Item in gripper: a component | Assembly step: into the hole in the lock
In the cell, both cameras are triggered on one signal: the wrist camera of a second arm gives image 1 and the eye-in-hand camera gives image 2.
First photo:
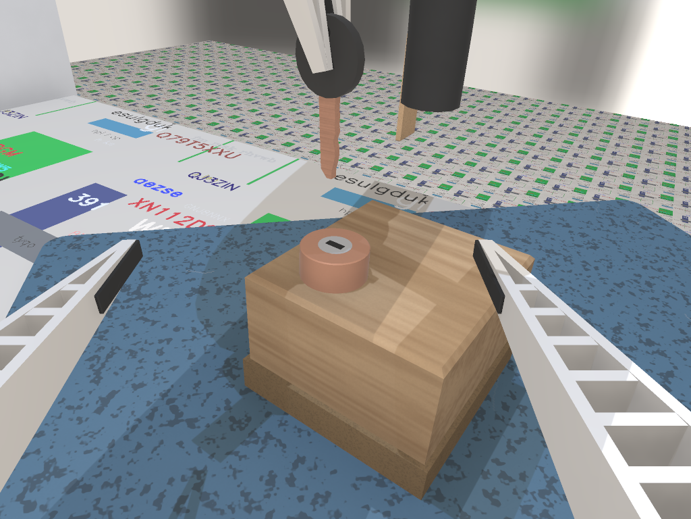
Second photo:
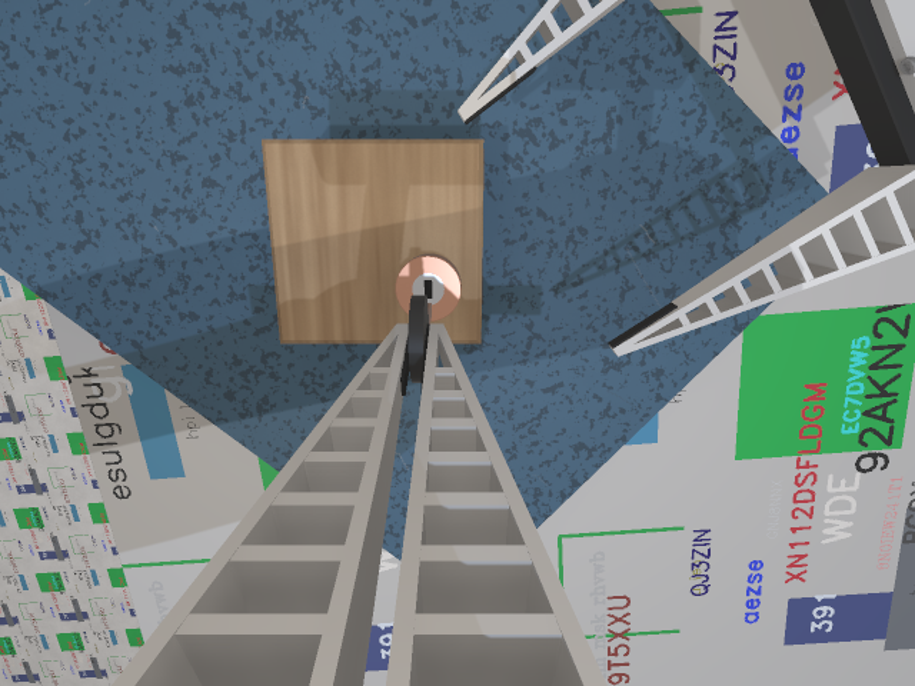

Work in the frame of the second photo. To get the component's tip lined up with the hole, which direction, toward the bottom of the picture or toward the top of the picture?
Up

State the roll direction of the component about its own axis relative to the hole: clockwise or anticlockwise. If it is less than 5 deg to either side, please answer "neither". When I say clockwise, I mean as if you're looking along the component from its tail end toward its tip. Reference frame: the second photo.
neither

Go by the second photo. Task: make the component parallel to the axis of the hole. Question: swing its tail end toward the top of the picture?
Yes

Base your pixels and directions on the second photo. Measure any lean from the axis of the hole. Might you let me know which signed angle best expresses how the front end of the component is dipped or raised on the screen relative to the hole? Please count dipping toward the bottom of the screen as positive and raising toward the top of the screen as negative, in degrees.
-4°
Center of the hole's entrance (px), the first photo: [335, 244]
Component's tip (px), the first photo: [331, 177]
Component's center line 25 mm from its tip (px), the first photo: [329, 102]
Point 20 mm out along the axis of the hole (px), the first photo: [337, 195]
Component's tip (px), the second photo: [427, 305]
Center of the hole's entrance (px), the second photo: [428, 289]
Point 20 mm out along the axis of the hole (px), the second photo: [424, 297]
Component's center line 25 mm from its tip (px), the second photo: [422, 325]
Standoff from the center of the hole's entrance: 27 mm
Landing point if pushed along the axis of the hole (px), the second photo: [432, 294]
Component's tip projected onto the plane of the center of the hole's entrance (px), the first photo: [328, 244]
